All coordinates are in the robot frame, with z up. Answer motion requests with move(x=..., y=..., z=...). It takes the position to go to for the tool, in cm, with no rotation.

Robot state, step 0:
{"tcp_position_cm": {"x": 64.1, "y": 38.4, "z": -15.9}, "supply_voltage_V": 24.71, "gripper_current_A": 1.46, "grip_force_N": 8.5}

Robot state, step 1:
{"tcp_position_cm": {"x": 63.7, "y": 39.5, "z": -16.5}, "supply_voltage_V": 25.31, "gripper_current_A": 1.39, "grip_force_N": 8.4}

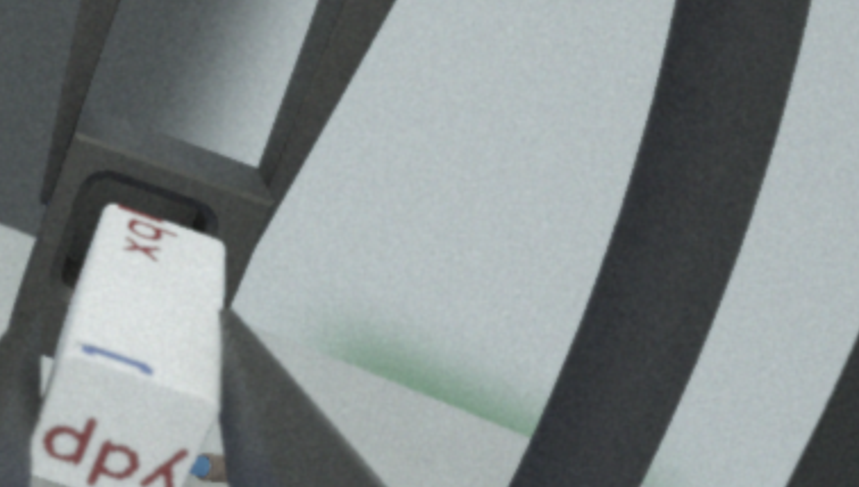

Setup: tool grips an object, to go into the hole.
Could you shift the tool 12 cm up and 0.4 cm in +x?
move(x=64.1, y=39.5, z=-4.5)
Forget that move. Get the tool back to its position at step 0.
move(x=64.1, y=38.4, z=-15.9)
